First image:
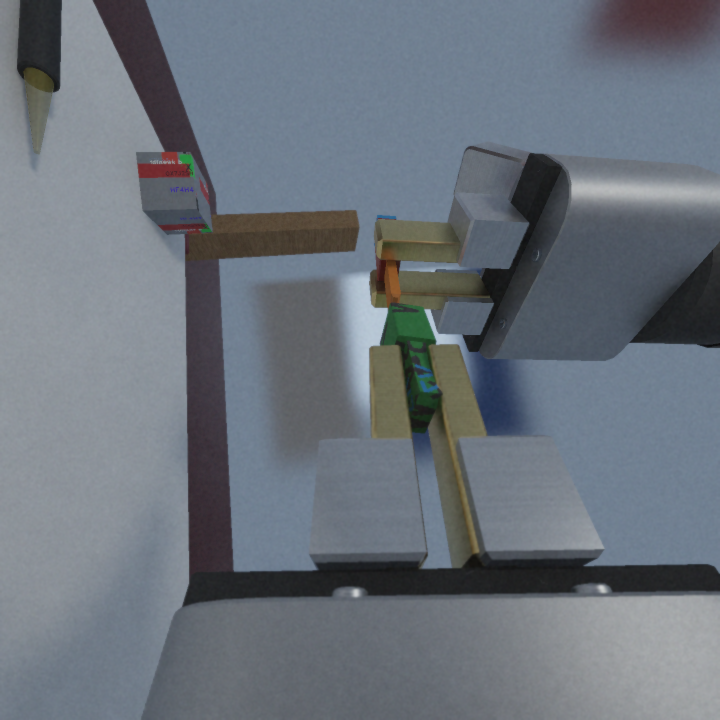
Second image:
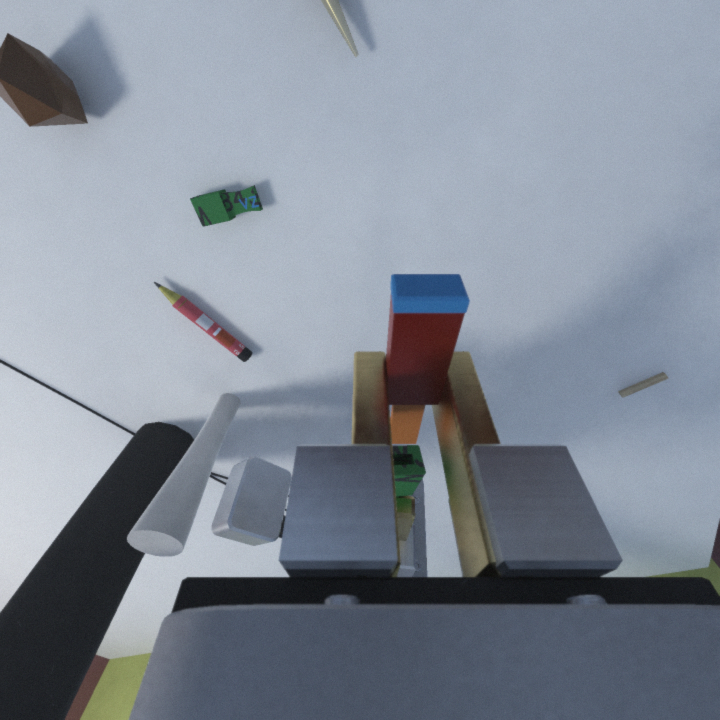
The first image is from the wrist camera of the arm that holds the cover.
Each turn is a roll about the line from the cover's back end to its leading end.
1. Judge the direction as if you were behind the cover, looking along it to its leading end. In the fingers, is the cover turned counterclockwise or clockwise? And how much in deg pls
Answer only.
11° clockwise
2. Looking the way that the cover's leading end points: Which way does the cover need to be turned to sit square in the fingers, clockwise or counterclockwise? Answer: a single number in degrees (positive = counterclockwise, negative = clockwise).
11
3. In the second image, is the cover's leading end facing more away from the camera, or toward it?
Toward
